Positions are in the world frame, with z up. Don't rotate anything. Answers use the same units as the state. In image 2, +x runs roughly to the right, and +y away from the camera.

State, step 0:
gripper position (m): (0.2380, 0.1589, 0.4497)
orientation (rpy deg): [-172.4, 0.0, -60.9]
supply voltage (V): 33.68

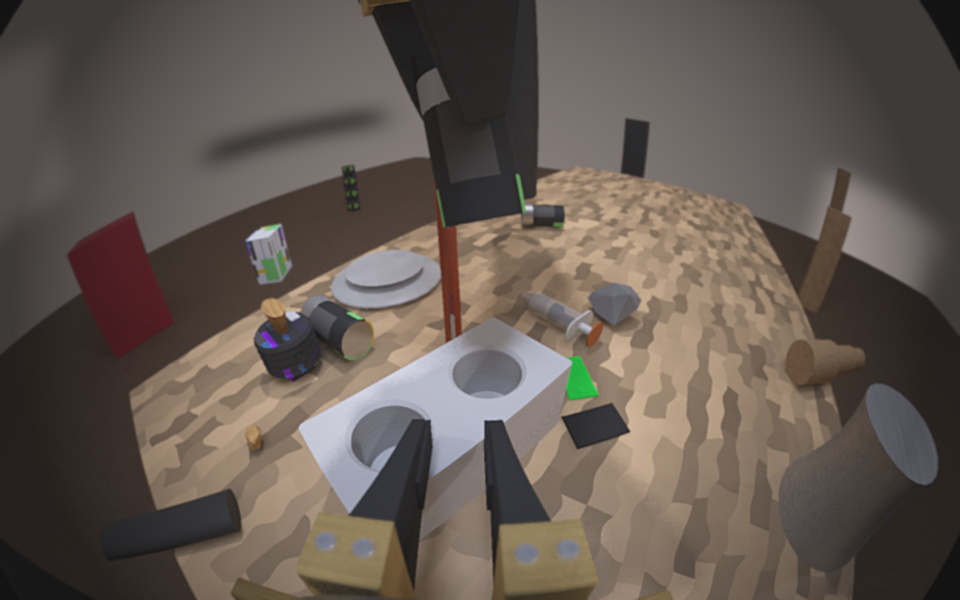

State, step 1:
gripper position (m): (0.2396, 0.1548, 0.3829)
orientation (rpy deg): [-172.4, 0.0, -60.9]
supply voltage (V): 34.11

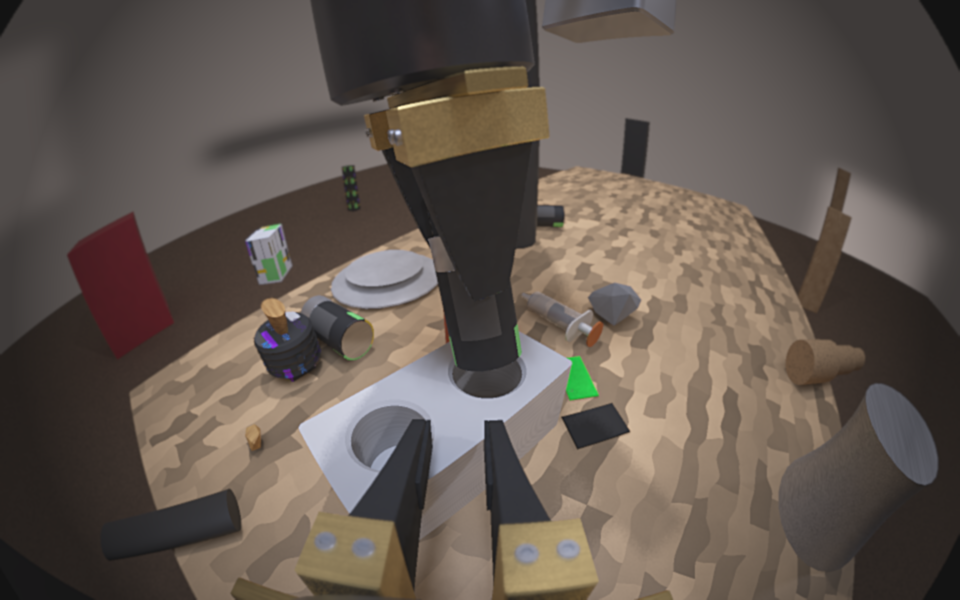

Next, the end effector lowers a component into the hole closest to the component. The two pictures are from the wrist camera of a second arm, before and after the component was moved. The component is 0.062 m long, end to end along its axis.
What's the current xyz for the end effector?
(0.2396, 0.1548, 0.3829)
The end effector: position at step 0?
(0.2380, 0.1589, 0.4497)
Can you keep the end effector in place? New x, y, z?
(0.2396, 0.1548, 0.3829)
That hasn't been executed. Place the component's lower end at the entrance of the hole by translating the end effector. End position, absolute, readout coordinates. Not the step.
(0.2393, 0.1519, 0.3770)
